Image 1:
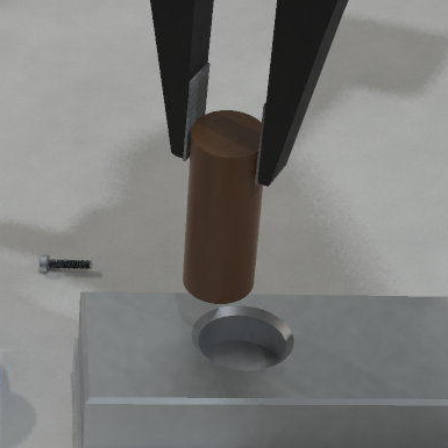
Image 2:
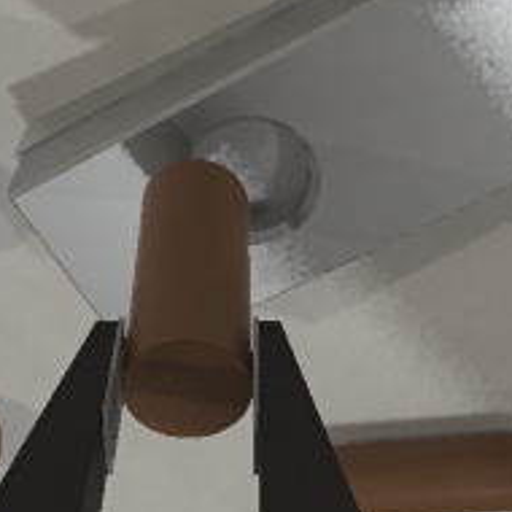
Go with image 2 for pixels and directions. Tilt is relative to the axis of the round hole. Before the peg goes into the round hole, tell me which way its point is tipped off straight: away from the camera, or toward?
Toward
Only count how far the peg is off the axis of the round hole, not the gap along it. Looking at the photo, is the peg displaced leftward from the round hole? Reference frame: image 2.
Yes
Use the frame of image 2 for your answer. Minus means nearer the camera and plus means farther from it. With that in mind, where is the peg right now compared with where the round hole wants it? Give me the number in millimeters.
-2 mm
